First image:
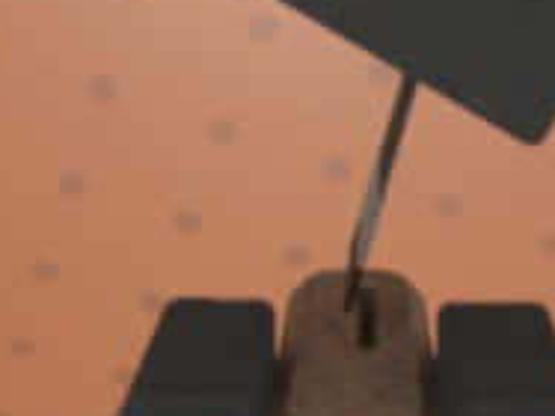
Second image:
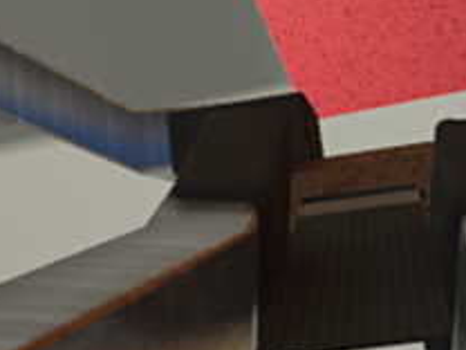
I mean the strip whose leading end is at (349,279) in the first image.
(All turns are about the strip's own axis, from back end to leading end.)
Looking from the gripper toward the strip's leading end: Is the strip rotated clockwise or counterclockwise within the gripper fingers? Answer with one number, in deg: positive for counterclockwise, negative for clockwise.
10
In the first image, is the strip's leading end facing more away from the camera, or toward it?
Away
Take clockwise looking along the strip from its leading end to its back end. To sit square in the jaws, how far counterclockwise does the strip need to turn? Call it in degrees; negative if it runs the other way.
10
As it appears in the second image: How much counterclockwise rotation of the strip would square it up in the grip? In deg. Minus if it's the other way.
-10
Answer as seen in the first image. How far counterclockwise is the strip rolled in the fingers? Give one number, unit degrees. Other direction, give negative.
10
